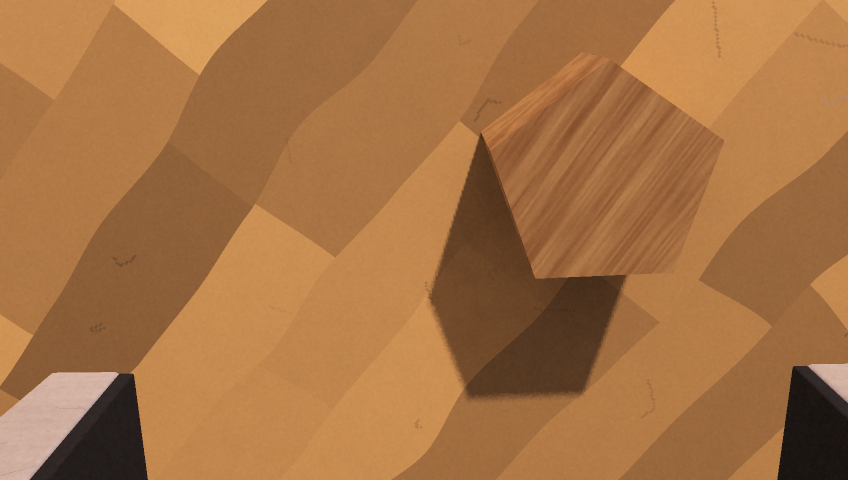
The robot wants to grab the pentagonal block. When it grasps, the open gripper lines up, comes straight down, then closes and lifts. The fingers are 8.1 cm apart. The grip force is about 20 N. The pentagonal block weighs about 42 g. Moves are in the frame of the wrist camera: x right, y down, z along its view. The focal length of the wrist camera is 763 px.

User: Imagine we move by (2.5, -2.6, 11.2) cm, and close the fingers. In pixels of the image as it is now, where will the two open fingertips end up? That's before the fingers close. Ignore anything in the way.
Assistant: (386, 240) and (681, 236)

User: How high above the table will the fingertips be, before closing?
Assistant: 1.7 cm

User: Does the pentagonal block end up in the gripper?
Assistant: Yes
